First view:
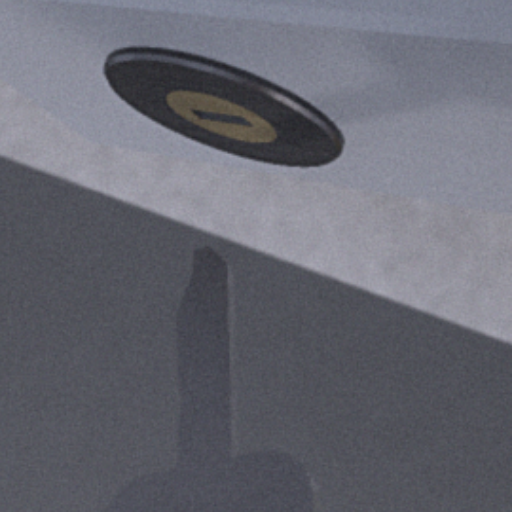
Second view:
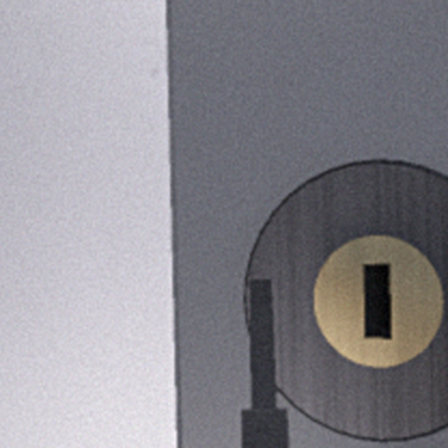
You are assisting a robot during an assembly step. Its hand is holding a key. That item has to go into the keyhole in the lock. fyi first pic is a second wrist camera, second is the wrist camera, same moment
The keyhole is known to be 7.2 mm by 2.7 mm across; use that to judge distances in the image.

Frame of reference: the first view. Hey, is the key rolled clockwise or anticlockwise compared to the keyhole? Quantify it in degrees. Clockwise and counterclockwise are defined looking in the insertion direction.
4 degrees clockwise

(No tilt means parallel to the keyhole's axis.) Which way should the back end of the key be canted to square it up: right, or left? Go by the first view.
It should be canted left.

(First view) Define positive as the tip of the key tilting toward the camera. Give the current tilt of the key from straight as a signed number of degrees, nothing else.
-30

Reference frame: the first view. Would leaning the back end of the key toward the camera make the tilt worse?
Yes

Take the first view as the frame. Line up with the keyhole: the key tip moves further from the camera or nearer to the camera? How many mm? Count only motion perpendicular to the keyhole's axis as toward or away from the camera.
7.7 mm nearer

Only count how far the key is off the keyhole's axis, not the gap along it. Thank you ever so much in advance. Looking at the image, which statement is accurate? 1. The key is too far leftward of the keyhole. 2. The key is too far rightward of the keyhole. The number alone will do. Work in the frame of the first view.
2

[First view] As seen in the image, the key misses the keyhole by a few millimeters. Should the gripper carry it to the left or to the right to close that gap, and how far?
To the left, 2.8 mm
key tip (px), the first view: (204, 253)
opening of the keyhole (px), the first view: (221, 117)
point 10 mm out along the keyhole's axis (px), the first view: (191, 210)
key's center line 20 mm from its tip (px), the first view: (206, 405)
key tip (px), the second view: (260, 288)
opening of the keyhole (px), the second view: (377, 301)
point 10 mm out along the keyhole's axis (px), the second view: (355, 310)
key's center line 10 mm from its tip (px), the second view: (262, 356)
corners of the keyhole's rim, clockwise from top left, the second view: (362, 263), (390, 263), (392, 339), (364, 338)
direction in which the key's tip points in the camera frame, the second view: [0.02, -0.50, 0.87]
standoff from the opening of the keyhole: 12.4 mm
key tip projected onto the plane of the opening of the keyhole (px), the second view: (296, 278)
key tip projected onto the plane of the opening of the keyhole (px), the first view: (239, 144)
